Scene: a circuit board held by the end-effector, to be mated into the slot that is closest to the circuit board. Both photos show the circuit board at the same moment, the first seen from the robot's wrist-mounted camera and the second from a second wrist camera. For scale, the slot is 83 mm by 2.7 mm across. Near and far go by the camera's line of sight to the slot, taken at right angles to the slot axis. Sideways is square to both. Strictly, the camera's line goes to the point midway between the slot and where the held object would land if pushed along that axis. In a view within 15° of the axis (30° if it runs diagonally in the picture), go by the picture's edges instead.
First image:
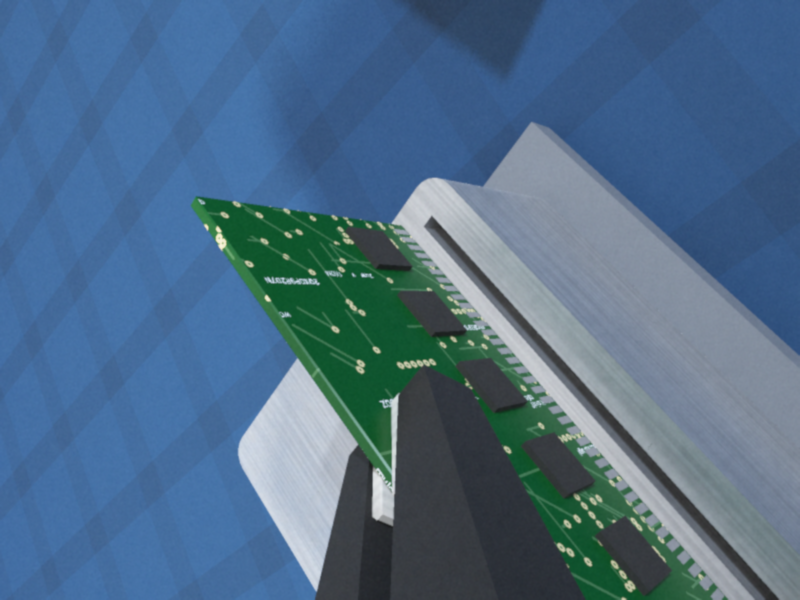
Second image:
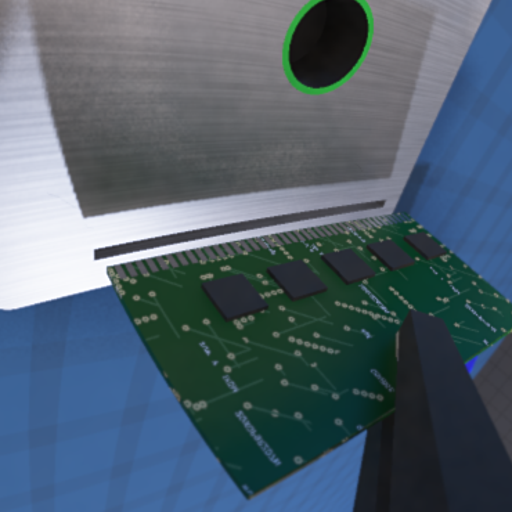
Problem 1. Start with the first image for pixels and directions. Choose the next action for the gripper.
Tilt the circuit board's back end 2° away from the camera, pivoting on its leading end. Move the circuit board 1.3 mm up in the image and 1.3 mm towards the camera. Then guide it straight in.

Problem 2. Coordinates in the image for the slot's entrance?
(579, 390)

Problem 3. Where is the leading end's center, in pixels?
(554, 406)

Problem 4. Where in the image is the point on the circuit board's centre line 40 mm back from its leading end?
(396, 445)

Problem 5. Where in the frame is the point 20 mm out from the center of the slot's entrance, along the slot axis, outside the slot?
(516, 406)

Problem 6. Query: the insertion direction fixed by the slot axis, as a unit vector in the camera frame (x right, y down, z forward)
[0.62, -0.01, 0.78]

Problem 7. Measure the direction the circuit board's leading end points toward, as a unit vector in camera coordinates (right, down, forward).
[0.60, 0.01, 0.80]

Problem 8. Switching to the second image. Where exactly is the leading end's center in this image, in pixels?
(288, 233)

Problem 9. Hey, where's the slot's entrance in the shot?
(270, 221)

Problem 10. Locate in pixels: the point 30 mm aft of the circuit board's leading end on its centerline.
(381, 328)

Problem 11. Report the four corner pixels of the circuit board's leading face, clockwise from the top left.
(115, 263), (400, 212), (398, 216), (115, 270)

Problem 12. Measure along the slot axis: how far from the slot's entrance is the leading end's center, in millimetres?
7.2 mm

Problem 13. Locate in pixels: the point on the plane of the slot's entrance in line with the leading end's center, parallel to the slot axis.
(270, 215)

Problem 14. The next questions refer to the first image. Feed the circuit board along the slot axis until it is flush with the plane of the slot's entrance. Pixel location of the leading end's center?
(575, 400)
